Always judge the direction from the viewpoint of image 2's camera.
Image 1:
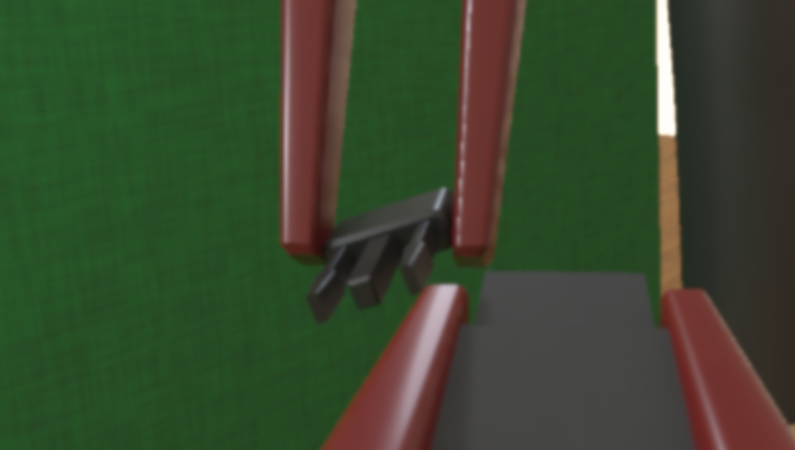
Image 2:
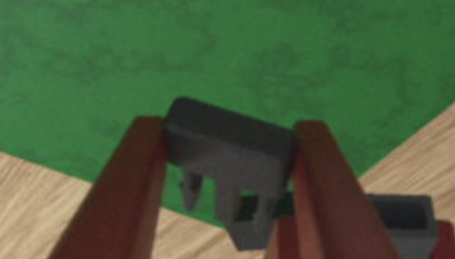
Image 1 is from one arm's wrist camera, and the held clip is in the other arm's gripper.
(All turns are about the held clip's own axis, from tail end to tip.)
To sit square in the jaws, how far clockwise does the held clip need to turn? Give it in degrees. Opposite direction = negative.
-19
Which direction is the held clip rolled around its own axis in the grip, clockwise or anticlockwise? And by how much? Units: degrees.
19° clockwise
